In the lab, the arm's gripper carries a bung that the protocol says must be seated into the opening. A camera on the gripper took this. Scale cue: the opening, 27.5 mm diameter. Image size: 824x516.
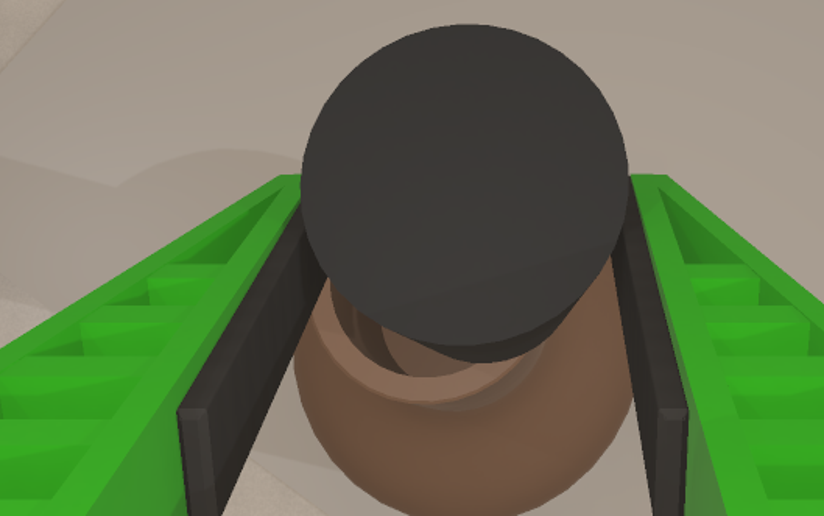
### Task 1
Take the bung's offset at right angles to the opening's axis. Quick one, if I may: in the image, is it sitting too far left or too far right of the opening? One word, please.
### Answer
right
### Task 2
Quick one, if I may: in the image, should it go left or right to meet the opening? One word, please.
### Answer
left
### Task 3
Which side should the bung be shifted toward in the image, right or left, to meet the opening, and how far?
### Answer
Left, 8 mm
